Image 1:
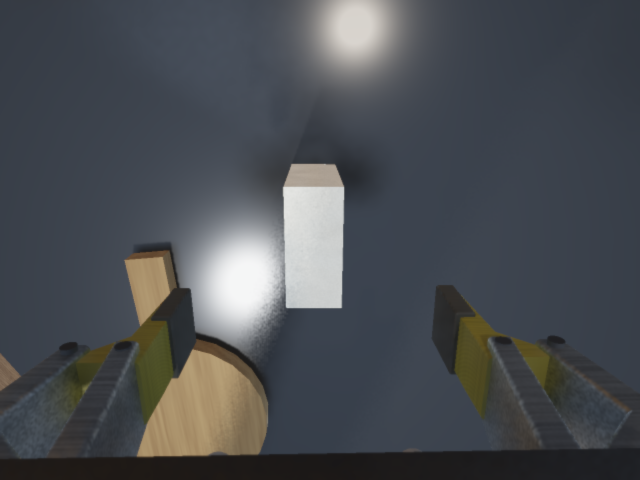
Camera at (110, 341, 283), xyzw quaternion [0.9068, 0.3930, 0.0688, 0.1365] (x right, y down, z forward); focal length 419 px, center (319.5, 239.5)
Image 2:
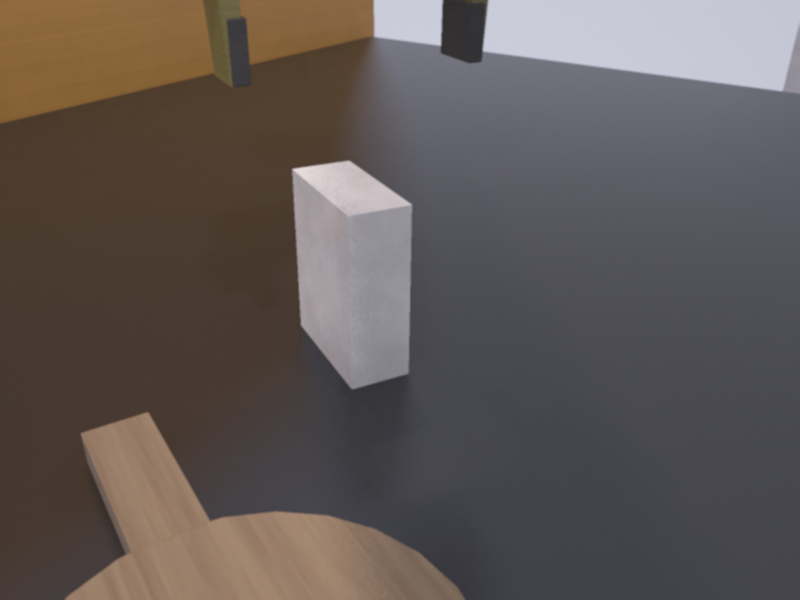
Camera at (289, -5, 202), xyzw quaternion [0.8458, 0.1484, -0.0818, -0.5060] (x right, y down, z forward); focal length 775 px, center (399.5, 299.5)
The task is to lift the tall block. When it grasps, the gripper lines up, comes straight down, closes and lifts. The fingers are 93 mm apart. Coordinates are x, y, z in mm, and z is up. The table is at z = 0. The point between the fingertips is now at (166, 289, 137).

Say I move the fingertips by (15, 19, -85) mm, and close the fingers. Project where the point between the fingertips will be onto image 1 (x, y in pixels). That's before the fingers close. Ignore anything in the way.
(355, 242)

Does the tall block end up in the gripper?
Yes.
